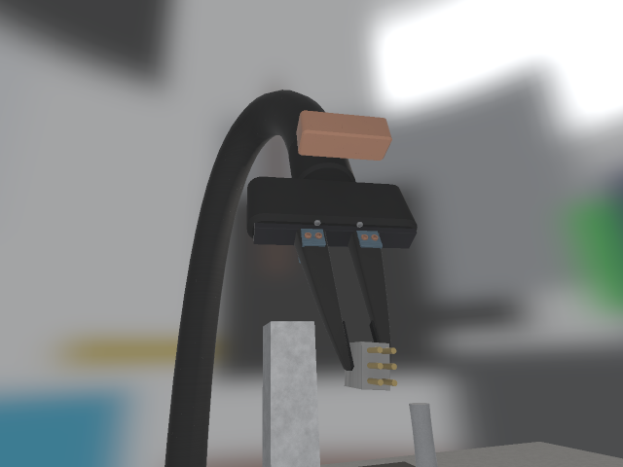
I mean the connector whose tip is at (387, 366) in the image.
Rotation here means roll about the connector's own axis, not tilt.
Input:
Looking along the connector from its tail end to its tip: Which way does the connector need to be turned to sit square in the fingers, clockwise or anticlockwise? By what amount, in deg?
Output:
clockwise, 4°

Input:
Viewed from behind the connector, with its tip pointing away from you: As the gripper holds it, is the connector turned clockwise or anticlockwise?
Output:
anticlockwise

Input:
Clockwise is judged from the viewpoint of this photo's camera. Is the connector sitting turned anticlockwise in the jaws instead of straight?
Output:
no

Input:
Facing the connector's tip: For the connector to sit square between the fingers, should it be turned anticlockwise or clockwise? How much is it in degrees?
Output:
anticlockwise, 4°
